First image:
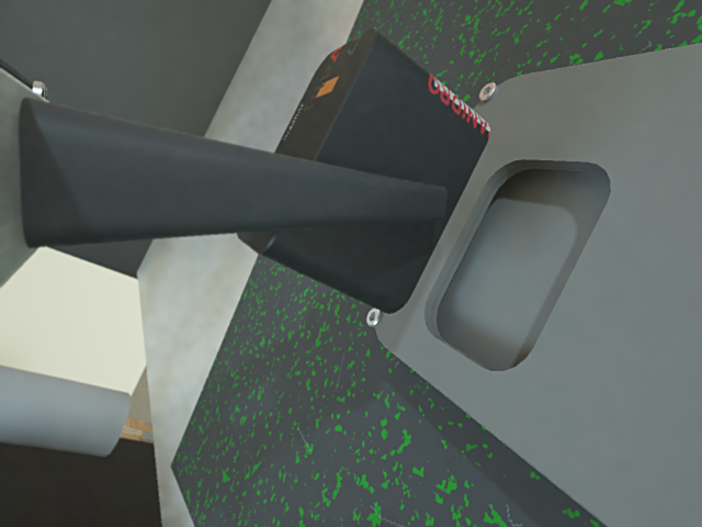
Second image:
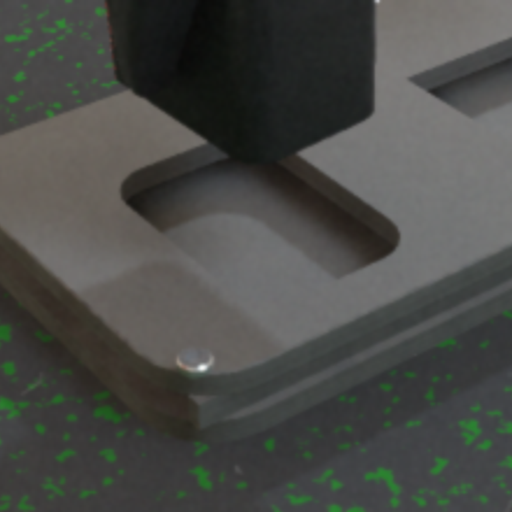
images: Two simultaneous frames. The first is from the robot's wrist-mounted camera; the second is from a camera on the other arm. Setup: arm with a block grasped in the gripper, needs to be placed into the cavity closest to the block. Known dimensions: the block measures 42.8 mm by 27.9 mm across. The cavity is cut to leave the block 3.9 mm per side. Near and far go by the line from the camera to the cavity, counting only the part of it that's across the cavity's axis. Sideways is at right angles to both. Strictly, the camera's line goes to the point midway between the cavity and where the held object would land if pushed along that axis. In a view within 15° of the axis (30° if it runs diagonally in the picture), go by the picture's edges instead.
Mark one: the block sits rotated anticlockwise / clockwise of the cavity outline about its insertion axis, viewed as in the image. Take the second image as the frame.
anticlockwise
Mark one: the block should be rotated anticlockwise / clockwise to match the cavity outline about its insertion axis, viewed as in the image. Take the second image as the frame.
clockwise
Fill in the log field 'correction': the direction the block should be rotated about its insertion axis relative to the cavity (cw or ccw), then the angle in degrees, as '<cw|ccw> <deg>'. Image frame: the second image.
cw 2
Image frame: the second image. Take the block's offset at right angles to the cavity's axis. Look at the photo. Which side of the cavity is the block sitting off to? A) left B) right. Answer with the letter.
A
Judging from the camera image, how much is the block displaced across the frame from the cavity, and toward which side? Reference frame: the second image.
2.4 mm toward the left
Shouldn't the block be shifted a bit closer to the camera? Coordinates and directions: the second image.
No
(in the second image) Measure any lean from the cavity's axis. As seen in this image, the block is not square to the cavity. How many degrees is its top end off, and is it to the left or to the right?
2 degrees, to the left
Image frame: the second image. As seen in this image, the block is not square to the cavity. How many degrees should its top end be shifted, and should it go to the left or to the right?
2 degrees, to the right
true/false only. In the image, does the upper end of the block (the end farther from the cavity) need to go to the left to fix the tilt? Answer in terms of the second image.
false
